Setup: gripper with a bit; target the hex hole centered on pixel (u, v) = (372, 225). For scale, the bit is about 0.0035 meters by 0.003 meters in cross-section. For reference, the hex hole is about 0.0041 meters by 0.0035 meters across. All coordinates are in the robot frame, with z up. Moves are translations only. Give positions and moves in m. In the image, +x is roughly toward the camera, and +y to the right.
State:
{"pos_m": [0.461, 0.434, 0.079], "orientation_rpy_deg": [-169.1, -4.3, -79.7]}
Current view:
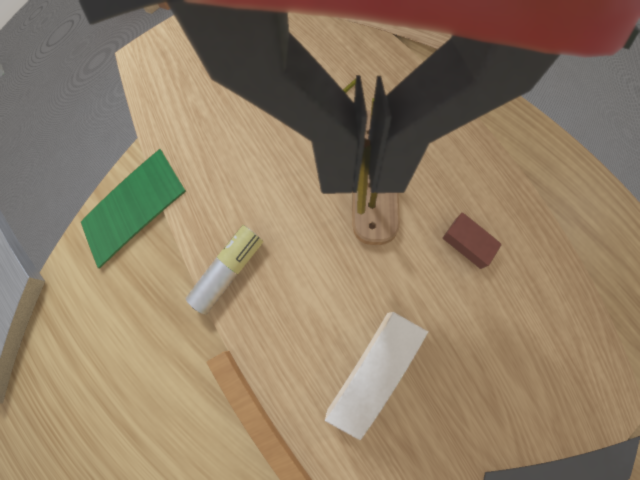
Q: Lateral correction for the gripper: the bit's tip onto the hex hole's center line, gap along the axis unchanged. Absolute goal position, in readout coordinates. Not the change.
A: [0.454, 0.440, 0.079]
